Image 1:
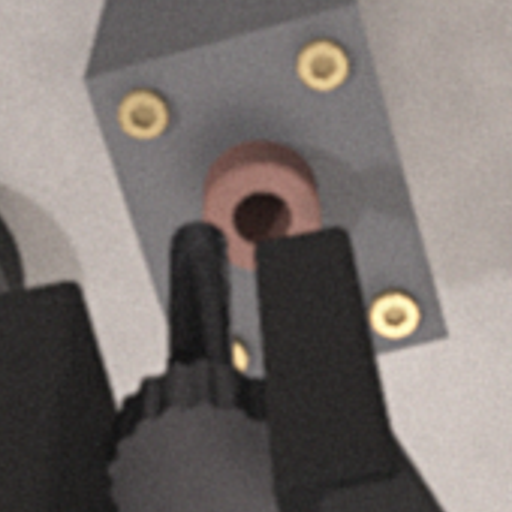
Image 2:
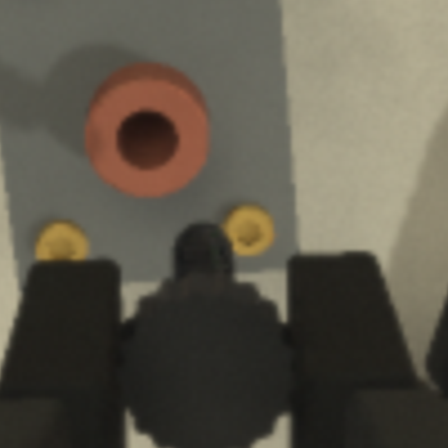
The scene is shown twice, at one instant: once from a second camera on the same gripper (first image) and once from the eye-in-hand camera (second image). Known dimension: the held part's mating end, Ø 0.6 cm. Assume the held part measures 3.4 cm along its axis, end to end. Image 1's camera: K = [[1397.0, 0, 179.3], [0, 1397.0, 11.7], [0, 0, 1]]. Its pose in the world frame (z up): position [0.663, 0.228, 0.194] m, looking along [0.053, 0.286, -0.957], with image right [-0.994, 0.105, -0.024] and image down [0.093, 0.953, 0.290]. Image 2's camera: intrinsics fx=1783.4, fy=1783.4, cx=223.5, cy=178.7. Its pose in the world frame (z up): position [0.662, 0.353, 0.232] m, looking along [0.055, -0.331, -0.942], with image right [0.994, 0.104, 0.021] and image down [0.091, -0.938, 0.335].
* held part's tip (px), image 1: (199, 245)
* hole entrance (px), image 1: (262, 218)
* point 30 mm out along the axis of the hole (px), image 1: (273, 363)
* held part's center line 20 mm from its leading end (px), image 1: (200, 367)
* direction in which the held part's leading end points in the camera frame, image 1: [0.00, -0.36, 0.93]
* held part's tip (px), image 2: (202, 249)
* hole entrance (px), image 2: (147, 140)
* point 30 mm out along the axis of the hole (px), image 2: (140, 246)
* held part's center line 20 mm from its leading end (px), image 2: (204, 317)
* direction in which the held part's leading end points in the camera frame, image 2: [-0.02, -0.26, 0.97]
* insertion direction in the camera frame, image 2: [-0.02, -0.34, 0.94]
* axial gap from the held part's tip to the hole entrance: 1.6 cm
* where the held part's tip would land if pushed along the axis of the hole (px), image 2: (201, 193)
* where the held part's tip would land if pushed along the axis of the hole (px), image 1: (200, 178)
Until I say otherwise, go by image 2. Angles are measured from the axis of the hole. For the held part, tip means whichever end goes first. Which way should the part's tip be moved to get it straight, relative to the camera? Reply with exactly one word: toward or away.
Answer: toward
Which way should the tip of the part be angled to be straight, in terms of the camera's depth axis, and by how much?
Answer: Toward the camera, 4.7°
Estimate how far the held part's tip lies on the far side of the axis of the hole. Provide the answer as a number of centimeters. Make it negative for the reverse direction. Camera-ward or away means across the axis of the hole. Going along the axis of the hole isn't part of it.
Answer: 0.6
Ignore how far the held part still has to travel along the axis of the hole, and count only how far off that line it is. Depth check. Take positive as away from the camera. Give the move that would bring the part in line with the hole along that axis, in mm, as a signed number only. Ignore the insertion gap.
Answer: -6
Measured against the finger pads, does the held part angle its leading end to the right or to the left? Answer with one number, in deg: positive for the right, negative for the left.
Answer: 0.0
